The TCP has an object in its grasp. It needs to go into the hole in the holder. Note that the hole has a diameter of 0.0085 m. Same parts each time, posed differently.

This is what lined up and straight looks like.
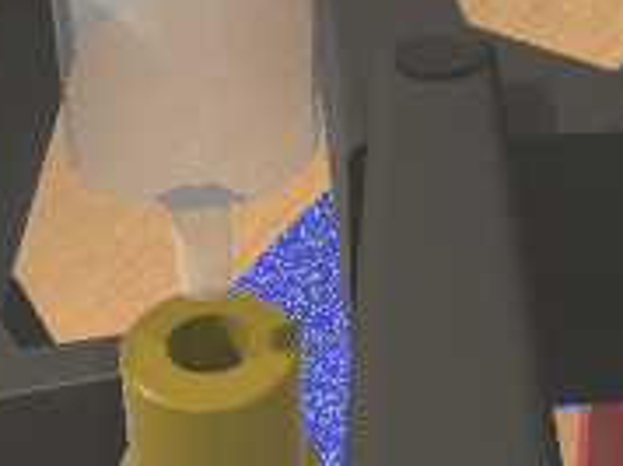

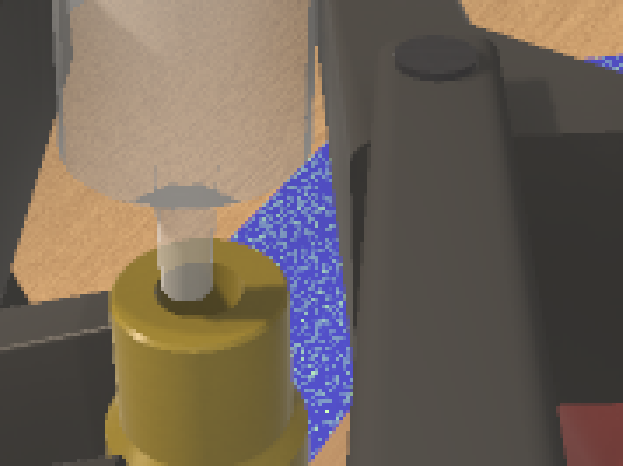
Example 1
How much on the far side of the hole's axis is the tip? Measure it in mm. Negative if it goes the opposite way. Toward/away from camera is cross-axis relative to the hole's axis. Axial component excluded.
-2.6
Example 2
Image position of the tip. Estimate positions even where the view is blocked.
[186, 285]
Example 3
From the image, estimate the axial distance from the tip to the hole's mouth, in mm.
2.4 mm

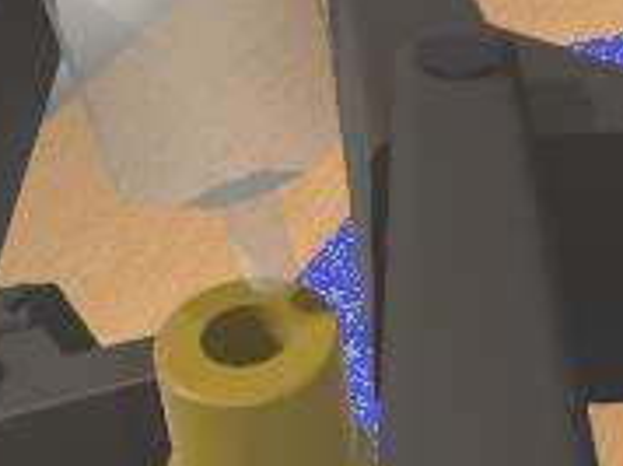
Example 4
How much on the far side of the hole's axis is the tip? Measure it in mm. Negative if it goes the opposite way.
3.7
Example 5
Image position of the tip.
[272, 275]
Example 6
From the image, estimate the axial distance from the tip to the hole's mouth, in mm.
3.1 mm

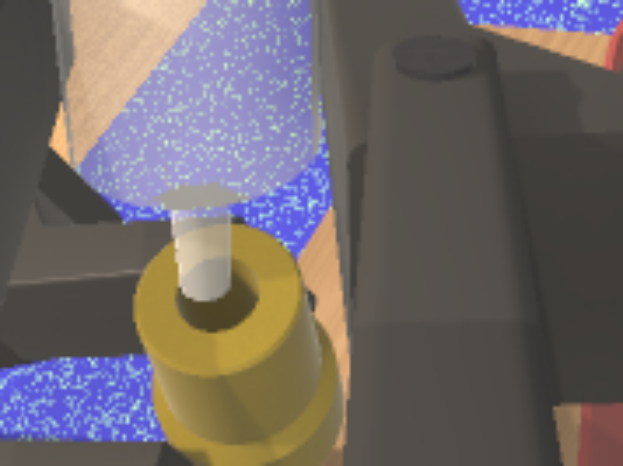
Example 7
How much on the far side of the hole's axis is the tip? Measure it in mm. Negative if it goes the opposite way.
-4.2
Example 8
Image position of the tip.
[206, 285]
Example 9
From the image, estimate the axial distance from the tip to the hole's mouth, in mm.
7.9 mm

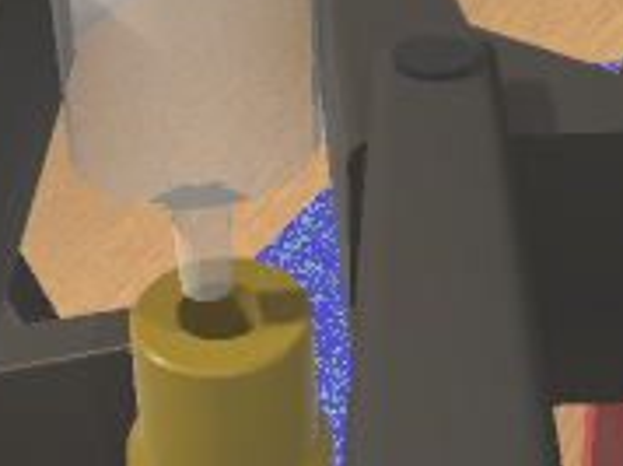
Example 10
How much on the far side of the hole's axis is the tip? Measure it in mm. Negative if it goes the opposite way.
0.2
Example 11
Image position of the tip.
[207, 285]
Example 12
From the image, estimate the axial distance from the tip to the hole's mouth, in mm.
2.8 mm

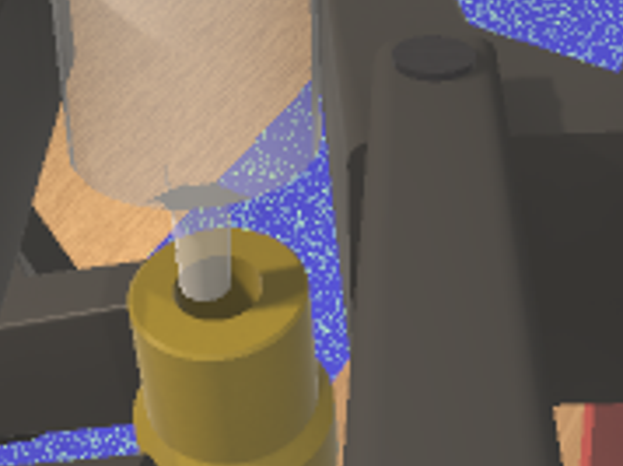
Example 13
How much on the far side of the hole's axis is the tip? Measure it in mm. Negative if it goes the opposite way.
-1.1
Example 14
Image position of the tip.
[206, 285]
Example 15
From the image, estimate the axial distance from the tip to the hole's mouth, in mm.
1.5 mm

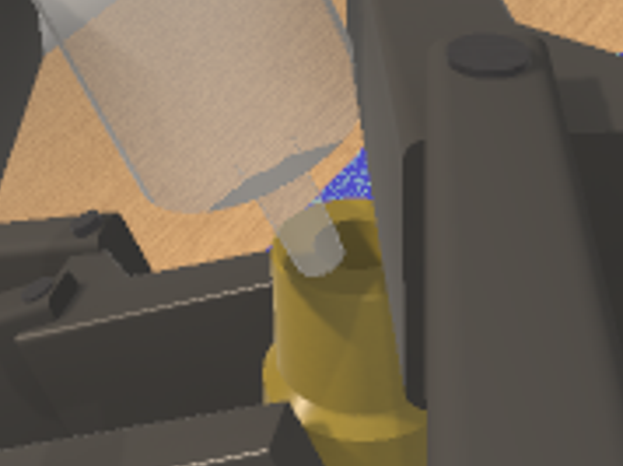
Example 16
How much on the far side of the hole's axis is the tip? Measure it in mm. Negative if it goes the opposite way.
-8.9
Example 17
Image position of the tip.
[321, 258]
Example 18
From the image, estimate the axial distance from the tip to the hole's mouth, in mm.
4.6 mm

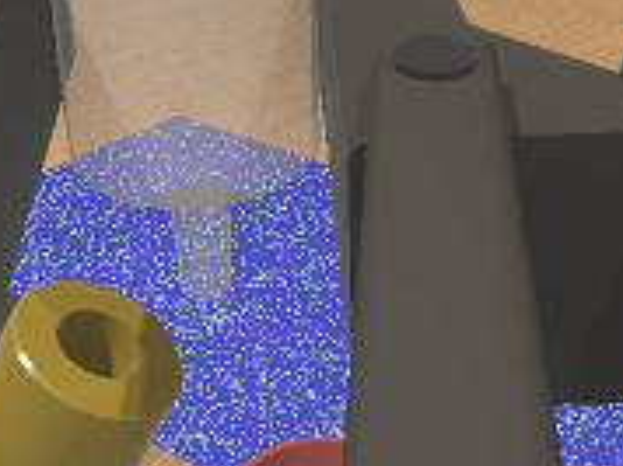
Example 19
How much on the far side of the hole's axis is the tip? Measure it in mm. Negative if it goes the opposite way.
3.8
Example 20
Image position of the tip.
[206, 285]
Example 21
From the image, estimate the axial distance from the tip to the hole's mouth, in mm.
8.4 mm
